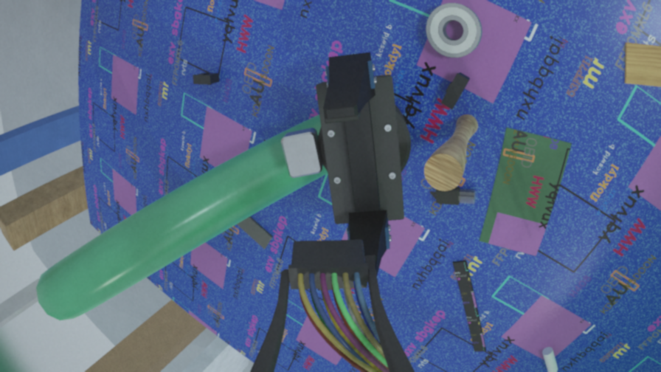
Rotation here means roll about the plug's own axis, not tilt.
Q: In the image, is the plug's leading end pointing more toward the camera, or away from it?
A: away

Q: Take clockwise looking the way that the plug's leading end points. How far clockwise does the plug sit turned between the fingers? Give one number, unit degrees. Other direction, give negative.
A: 0
